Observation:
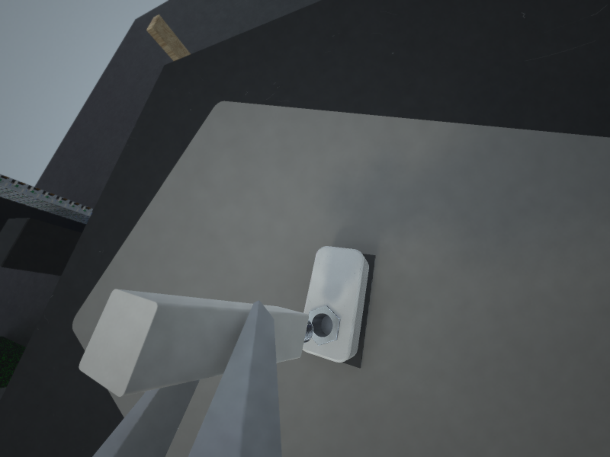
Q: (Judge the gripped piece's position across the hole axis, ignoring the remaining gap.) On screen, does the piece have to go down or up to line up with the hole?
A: Up

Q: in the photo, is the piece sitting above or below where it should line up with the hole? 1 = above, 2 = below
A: 2

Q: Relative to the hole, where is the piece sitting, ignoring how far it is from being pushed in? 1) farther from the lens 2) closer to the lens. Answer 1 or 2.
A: 1
